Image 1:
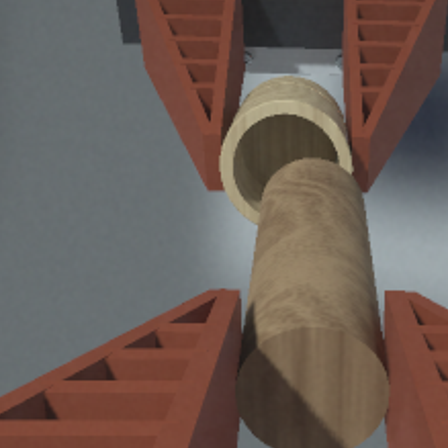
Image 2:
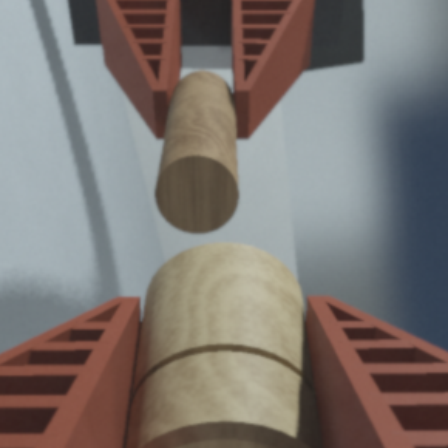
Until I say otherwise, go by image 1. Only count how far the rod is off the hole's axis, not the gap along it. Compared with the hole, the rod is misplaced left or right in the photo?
Right

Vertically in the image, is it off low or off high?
High

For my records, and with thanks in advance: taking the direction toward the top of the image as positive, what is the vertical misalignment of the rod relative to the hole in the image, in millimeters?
+0.9 mm

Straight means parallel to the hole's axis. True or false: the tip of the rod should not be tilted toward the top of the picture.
True
